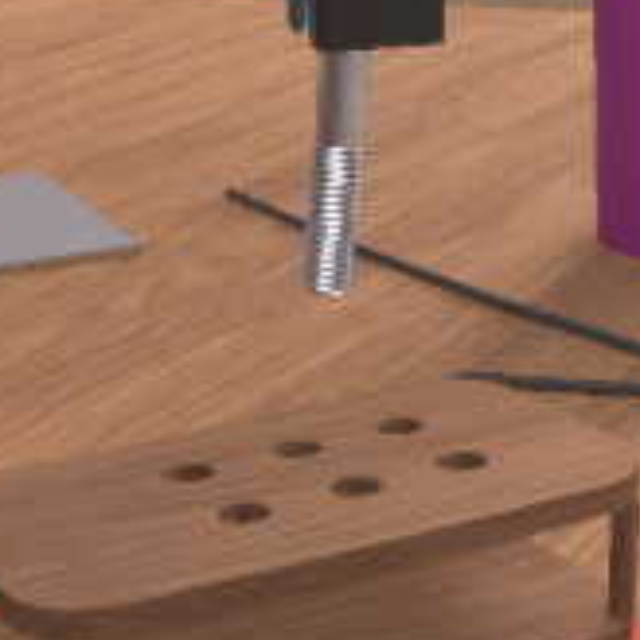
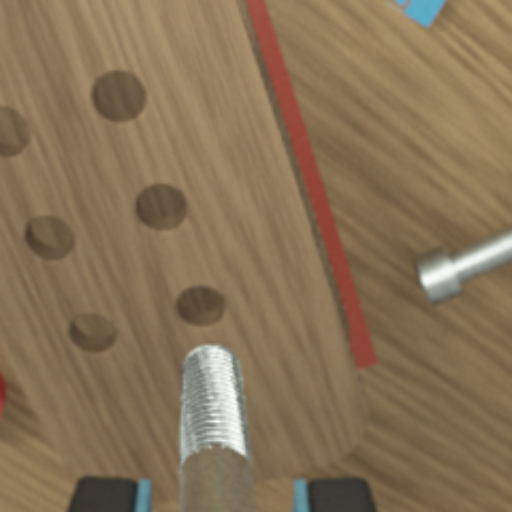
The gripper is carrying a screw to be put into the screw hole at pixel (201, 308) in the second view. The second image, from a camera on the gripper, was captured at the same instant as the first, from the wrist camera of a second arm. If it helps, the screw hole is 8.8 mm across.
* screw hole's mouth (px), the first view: [243, 511]
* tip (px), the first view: [324, 288]
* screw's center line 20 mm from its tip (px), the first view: [335, 164]
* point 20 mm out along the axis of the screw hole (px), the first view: [238, 395]
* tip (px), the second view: [211, 368]
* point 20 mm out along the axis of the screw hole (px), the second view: [197, 374]
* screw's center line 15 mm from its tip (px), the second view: [214, 429]
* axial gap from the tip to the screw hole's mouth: 37.1 mm
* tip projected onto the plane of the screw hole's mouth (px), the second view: [214, 240]
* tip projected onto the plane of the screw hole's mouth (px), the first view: [330, 508]

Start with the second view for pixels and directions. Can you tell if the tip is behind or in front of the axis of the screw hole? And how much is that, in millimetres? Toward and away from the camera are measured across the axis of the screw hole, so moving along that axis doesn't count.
14.0 mm in front

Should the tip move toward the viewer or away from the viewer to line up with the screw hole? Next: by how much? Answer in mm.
14.0 mm away

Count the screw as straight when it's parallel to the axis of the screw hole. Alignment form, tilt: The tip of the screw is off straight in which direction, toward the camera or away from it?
The tip is off straight by 6° away from the camera.

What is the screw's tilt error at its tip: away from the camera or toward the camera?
The tip is off by 6° away from the camera.

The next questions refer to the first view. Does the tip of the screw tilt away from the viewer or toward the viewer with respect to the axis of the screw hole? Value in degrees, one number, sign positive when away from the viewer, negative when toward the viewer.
1

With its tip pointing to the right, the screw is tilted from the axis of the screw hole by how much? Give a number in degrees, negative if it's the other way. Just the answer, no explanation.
-7

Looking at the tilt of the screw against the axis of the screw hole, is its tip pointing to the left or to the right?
left
